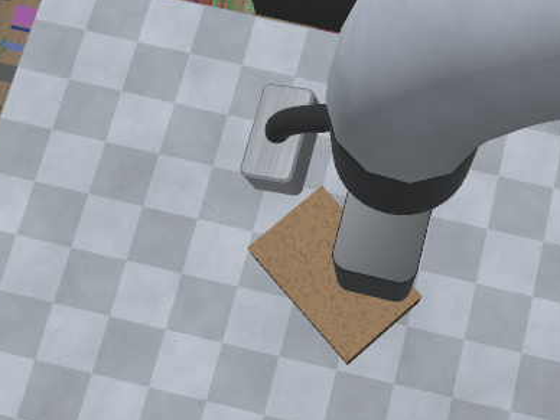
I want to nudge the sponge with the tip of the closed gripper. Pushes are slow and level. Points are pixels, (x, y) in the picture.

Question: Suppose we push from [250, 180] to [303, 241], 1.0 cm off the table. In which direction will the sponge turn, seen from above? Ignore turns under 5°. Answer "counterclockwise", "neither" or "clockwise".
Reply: neither
